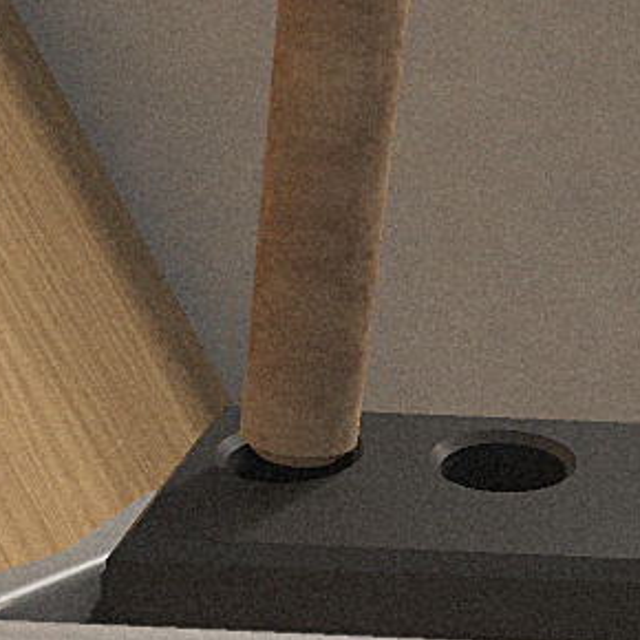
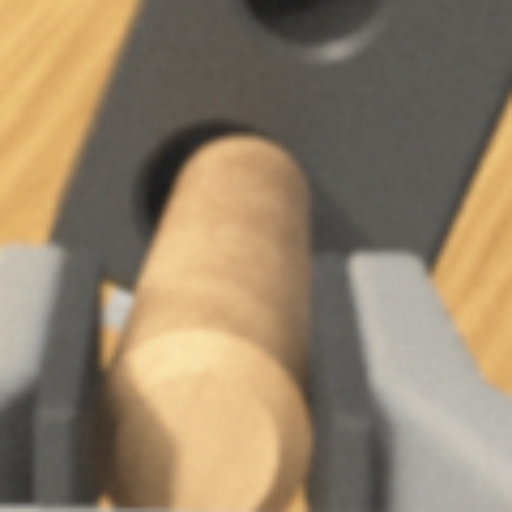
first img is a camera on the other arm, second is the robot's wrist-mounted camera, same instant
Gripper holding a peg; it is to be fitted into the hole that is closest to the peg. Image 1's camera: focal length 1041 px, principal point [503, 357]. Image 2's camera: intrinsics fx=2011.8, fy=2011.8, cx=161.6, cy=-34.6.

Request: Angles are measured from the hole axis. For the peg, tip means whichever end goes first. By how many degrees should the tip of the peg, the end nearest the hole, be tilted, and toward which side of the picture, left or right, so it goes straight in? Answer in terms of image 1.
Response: 7° to the right
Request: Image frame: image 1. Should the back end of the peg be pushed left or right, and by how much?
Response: Left, 7°
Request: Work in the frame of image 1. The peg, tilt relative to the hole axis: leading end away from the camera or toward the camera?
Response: Toward
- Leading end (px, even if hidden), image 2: [243, 201]
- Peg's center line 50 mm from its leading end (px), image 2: [222, 311]
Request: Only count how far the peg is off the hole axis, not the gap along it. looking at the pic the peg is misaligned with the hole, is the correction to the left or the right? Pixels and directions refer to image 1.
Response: to the left
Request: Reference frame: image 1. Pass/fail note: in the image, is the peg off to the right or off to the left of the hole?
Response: Off to the right
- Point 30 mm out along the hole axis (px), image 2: [217, 307]
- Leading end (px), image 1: [297, 451]
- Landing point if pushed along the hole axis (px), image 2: [243, 198]
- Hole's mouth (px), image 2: [218, 203]
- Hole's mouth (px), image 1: [289, 450]
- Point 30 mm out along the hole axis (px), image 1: [280, 205]
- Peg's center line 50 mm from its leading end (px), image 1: [342, 16]
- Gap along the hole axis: 1 mm
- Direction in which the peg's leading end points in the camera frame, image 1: [-0.15, 0.96, 0.24]
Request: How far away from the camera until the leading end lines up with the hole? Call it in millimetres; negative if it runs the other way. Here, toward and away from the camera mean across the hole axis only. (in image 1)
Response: 2
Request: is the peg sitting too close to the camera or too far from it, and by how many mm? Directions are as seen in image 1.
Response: too close to the camera, 2 mm
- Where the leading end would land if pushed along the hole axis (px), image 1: [297, 458]
